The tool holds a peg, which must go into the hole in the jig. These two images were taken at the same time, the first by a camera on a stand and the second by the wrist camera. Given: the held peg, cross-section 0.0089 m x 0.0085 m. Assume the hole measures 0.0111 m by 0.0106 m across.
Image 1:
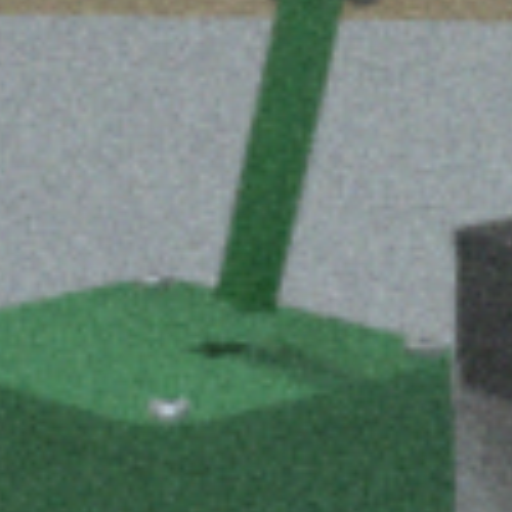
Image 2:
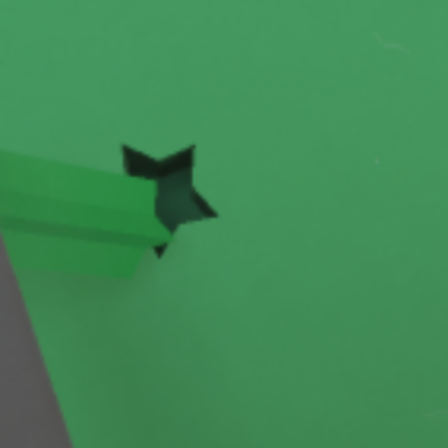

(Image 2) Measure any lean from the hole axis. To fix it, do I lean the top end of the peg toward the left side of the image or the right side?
Right side
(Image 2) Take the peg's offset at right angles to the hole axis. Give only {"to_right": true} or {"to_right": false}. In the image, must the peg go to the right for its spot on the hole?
{"to_right": true}
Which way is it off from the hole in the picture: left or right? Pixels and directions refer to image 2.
Left
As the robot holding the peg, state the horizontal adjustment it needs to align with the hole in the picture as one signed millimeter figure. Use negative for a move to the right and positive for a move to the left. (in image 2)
-3 mm
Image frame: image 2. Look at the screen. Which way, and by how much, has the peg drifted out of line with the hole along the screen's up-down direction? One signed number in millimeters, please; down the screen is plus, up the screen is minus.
+3 mm
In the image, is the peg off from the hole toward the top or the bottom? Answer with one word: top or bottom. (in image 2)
bottom
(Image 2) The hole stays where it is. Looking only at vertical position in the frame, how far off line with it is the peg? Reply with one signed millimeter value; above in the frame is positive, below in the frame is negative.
-3 mm
